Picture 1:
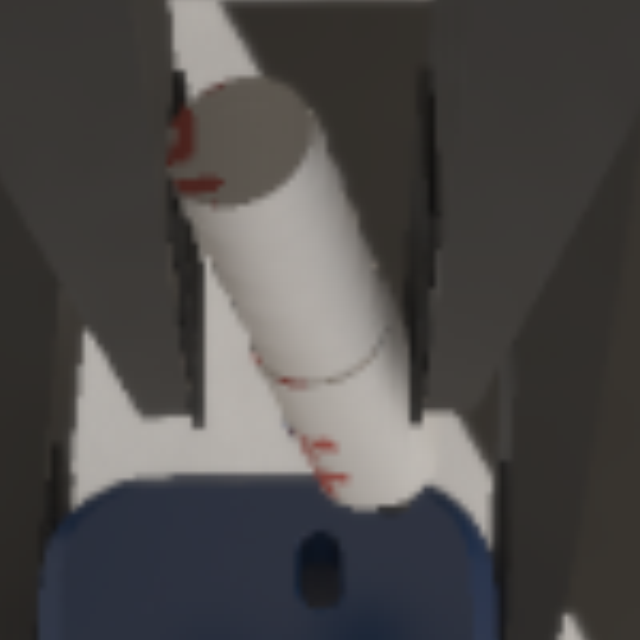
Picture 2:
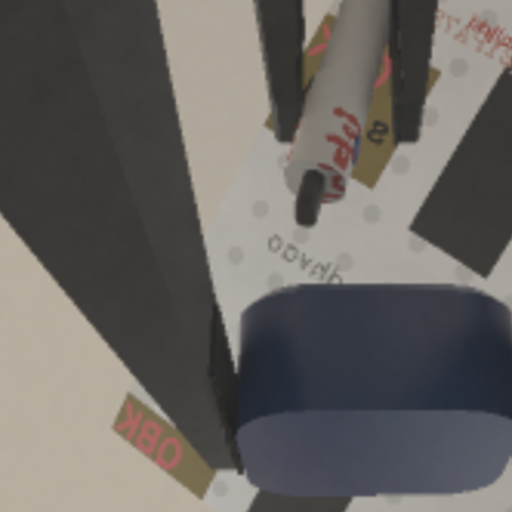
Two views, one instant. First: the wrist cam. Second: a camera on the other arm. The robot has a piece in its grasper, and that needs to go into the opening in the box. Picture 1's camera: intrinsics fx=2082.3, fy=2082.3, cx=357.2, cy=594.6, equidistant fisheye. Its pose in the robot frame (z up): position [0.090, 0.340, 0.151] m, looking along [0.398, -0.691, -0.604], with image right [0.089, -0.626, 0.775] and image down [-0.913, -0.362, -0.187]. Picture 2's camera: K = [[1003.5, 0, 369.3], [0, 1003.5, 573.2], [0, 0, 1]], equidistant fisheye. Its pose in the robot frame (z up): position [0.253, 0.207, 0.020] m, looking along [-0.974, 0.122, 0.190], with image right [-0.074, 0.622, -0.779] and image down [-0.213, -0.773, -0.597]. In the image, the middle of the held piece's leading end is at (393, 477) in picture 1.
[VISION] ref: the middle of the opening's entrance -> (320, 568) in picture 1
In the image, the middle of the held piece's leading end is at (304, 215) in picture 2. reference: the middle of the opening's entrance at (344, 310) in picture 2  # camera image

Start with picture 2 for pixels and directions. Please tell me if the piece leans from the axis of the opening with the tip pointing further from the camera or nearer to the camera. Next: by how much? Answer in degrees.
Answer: 0°
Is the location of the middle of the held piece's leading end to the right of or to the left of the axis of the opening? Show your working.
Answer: Tip at (304, 215), opening at (344, 310)
Gap along the axis ≈ 13.0 mm
Pushed straight in, it lands at (304, 309)
Its miss has a component of 40.2 px to the left
Scale that way ≈ 8.61 px/mm
Offset = 40.2 / 8.61 = 4.7 mm
Answer: left
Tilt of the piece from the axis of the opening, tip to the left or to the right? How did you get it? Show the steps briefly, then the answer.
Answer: Tip at (304, 215)
30 mm back along its center line: (357, 41)
If it were straight, that would be at (307, 37)
The difference has a component of 50.7 px to the right
At about 7.38 px/mm, that's 50.7 / 7.38 = 6.9 mm
Its tail end leans asin(6.9 / 30) = 13° that way, so its tip points to the left
Answer: left
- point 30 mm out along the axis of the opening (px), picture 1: (319, 349)
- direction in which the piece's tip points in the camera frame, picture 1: [0.21, 0.38, 0.90]
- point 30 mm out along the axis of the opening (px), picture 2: (342, 110)
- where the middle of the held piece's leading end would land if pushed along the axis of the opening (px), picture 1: (387, 562)
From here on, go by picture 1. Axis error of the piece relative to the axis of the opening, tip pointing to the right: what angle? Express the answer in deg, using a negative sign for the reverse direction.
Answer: 13
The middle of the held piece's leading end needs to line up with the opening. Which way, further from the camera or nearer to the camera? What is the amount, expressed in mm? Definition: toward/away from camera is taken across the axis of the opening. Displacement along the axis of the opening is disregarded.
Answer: nearer, 0.6 mm
